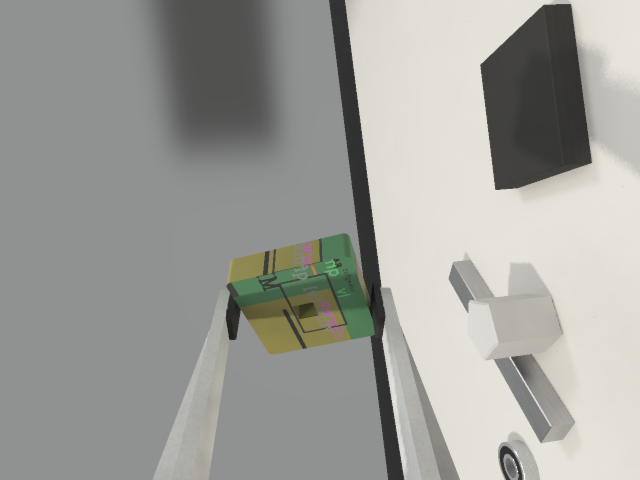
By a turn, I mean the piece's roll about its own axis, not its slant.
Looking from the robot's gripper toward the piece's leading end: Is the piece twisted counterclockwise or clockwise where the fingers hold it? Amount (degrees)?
Counterclockwise, 17°
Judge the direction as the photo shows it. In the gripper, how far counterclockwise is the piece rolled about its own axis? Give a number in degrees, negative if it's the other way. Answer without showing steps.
17
